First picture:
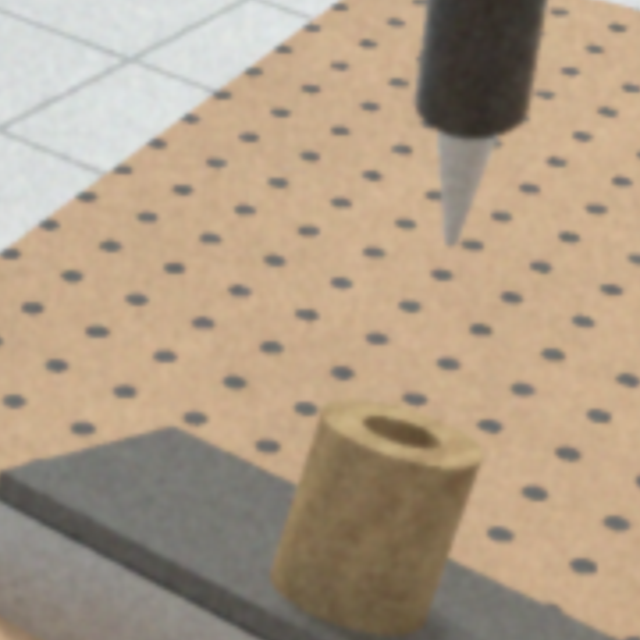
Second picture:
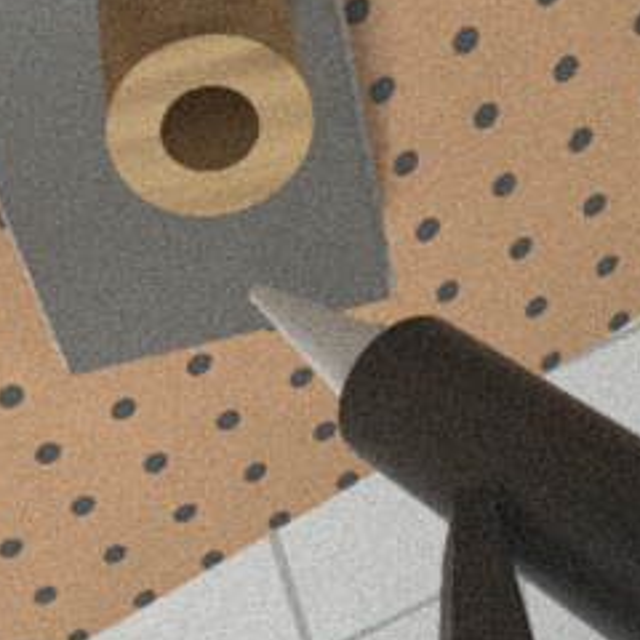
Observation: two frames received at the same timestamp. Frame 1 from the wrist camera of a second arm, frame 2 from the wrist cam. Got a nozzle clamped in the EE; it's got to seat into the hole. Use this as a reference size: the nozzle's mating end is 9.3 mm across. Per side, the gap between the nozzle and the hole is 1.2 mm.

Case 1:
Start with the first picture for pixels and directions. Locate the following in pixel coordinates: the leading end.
(450, 242)
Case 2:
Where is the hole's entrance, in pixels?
(401, 432)
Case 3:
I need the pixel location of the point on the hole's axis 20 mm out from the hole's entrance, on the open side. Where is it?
(444, 304)
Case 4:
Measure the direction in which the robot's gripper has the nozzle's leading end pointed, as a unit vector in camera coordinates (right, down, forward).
[0.07, 0.66, 0.75]
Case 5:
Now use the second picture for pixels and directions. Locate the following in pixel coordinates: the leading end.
(256, 291)
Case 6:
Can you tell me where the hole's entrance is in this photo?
(210, 129)
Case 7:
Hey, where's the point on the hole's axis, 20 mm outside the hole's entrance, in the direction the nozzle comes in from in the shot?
(225, 234)
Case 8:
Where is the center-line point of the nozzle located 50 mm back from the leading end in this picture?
(598, 519)
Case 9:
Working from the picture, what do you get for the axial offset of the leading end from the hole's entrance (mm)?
29.2 mm
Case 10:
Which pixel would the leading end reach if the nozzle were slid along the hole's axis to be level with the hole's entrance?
(229, 133)
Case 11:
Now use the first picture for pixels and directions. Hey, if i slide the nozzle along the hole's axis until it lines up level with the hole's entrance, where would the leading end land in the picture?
(388, 431)
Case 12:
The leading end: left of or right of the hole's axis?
left
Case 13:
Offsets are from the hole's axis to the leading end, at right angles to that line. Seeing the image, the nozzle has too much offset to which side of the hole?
The left
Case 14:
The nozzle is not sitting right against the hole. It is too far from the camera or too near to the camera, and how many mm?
Too near to the camera, by 1.4 mm.
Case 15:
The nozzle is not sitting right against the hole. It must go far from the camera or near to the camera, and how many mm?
Far from the camera, by 1.4 mm.
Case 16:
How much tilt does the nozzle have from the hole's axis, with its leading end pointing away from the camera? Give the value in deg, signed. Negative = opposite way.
29.2
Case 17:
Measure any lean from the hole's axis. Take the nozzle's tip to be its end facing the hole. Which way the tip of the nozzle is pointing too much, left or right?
It points too much to the right.
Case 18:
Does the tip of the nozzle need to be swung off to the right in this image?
No.
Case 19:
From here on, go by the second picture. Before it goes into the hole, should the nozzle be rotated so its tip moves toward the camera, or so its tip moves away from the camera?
It should be rotated so its tip moves toward the camera.
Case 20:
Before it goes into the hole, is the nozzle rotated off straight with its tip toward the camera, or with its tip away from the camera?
It's rotated with its tip away from the camera.
